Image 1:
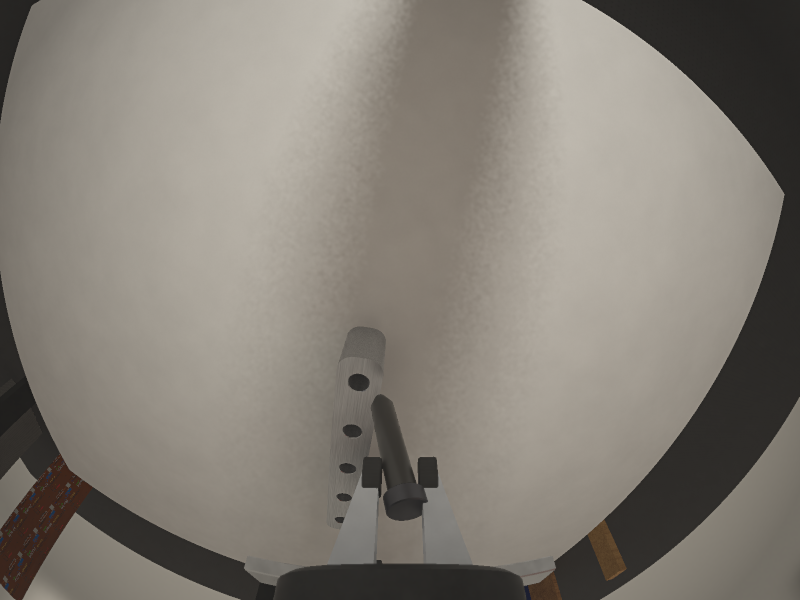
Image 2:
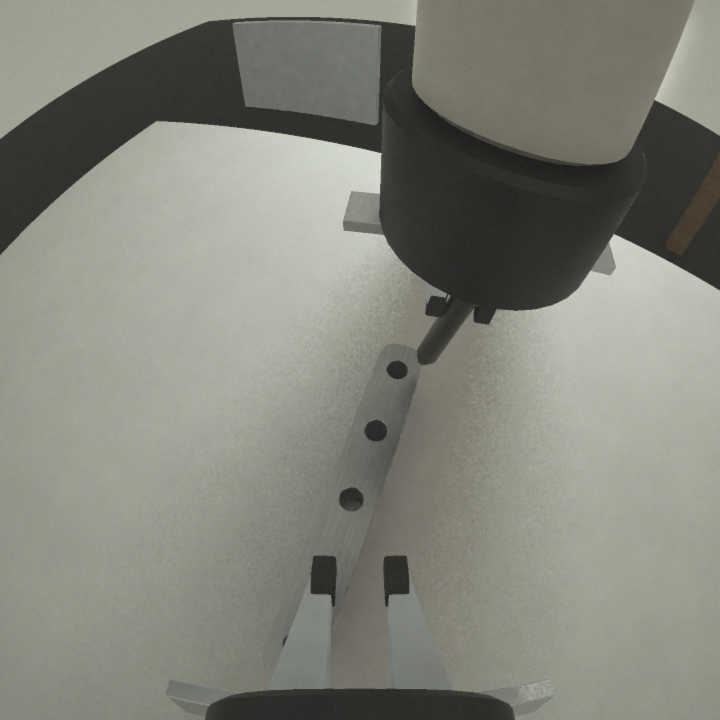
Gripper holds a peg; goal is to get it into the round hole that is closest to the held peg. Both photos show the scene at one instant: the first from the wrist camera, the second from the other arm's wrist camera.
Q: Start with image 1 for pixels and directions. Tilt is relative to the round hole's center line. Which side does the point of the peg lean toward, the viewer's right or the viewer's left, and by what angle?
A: The viewer's left, 11°
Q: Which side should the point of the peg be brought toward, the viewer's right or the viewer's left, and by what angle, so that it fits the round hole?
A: The viewer's right, 11°
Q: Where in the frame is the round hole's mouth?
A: (358, 383)
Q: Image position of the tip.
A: (380, 398)
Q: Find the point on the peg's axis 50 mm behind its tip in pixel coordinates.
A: (396, 466)
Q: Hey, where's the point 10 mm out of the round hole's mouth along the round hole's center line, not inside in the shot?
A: (356, 393)
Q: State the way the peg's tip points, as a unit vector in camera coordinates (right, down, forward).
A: [-0.19, -0.36, 0.91]
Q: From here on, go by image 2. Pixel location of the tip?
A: (422, 360)
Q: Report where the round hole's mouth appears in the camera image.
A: (397, 369)
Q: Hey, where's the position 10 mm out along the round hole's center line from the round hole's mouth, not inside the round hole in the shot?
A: (398, 360)
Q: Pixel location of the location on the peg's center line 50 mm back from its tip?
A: (456, 311)
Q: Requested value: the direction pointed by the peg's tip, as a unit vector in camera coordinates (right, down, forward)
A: [-0.19, 0.48, 0.86]
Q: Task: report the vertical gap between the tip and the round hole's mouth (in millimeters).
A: 14 mm
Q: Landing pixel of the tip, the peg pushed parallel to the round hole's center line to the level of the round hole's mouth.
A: (419, 372)
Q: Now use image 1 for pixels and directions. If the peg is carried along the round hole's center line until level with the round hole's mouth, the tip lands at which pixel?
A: (381, 383)
